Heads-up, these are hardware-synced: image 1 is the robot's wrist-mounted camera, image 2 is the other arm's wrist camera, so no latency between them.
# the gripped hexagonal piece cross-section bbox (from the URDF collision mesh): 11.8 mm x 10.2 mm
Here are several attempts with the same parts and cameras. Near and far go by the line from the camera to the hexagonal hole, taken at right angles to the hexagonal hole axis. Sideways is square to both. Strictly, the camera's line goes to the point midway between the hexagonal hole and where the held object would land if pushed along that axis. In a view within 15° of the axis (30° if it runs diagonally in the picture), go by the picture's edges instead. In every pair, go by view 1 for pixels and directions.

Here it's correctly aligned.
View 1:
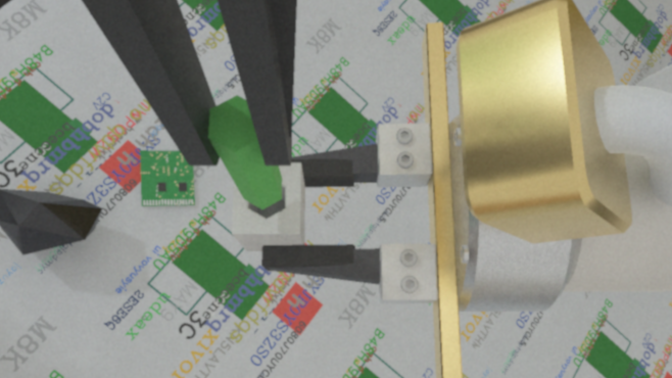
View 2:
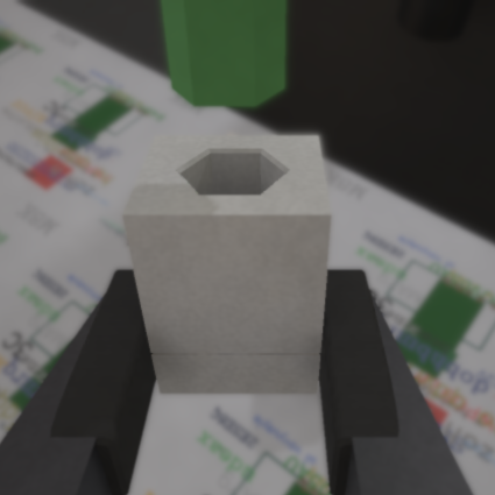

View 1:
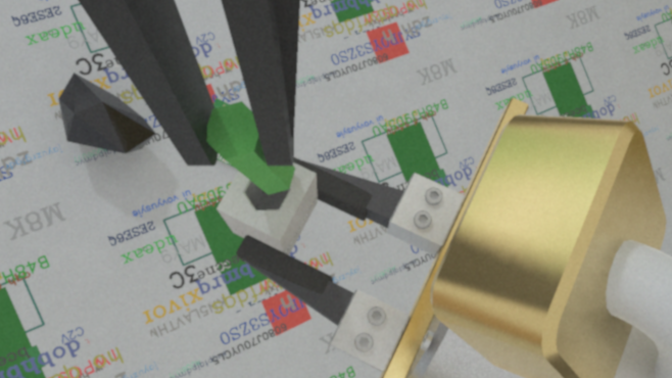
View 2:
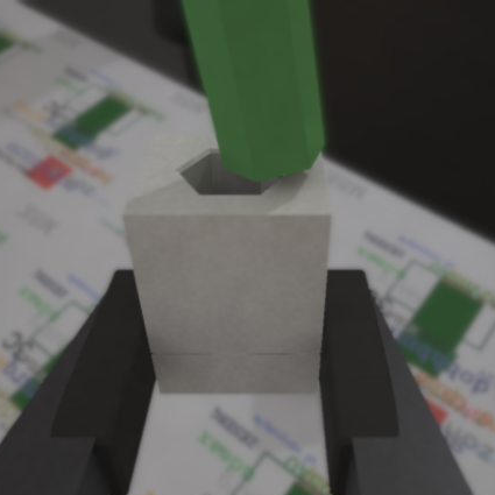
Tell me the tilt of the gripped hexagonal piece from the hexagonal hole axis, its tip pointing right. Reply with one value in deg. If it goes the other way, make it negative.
7.5
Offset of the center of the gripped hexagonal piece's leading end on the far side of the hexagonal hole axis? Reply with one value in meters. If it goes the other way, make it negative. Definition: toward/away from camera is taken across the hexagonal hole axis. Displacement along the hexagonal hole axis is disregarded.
0.0035
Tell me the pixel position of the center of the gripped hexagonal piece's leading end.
(274,173)
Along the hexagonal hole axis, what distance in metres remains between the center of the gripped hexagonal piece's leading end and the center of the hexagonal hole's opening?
0.0017 m

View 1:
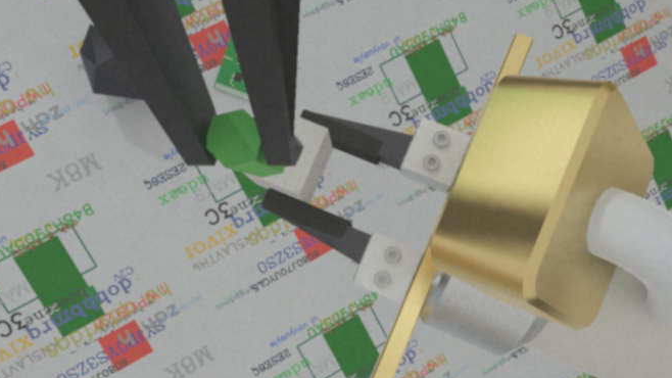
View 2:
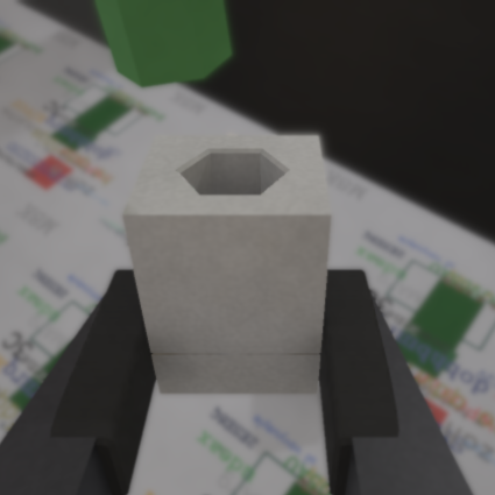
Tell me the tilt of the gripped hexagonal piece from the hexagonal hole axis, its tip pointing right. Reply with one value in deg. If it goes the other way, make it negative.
-1.2
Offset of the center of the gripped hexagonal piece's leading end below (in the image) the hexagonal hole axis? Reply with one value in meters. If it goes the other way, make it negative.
0.0048
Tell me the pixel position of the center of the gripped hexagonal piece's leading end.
(268,156)
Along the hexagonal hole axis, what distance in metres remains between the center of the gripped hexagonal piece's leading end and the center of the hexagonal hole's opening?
0.0117 m
